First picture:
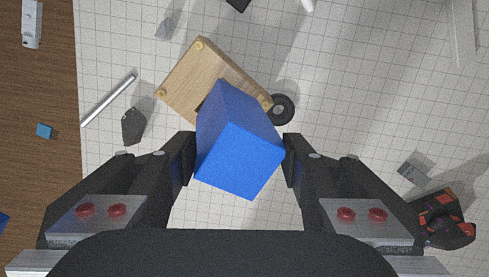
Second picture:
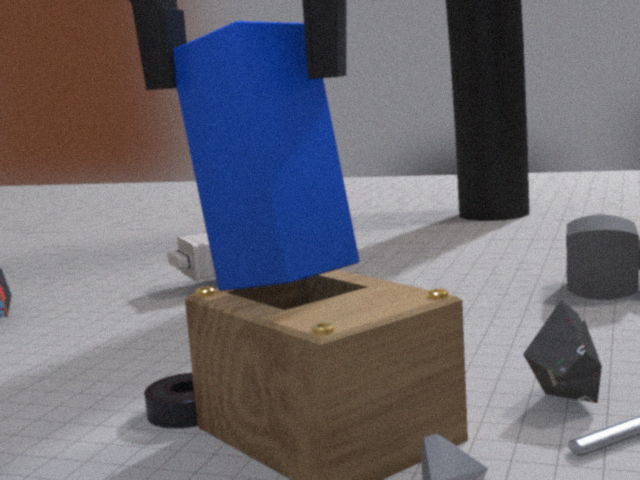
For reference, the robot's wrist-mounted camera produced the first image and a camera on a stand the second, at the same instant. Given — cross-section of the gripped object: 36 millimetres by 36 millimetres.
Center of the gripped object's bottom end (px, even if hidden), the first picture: (226, 107)
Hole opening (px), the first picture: (225, 108)
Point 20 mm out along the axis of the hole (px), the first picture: (223, 114)
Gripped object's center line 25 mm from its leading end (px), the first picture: (229, 119)
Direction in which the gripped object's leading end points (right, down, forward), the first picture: [-0.15, -0.45, 0.88]
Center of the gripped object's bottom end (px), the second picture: (289, 277)
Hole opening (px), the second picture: (296, 289)
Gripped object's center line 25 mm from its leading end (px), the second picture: (275, 208)
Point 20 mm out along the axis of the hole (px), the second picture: (292, 234)
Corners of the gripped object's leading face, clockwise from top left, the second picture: (221, 291), (289, 272), (357, 263), (289, 283)
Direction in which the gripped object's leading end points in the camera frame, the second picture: [0.20, 0.98, 0.04]
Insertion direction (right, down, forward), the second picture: [0.07, 0.98, 0.20]
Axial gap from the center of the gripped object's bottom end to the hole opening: 5 mm
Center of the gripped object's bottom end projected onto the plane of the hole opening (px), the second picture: (290, 291)
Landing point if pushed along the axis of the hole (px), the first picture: (227, 106)

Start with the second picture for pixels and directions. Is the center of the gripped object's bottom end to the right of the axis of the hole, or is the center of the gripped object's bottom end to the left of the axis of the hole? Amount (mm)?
Left, 2 mm

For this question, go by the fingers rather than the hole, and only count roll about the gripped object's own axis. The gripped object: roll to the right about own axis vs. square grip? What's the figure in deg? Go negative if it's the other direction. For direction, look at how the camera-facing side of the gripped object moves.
-31

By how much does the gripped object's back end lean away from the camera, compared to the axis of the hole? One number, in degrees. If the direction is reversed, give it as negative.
9

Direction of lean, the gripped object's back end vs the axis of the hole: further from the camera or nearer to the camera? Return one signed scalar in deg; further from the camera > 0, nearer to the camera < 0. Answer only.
9

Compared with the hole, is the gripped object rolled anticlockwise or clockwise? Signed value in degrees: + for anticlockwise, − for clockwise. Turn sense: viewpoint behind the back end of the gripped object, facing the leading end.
10

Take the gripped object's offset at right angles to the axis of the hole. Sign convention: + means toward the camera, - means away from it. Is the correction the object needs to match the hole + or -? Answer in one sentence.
The correction is -.

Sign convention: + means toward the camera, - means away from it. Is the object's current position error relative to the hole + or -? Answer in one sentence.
The error is +.

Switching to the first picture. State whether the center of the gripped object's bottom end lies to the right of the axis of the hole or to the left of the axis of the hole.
Right

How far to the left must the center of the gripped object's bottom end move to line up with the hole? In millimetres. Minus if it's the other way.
2
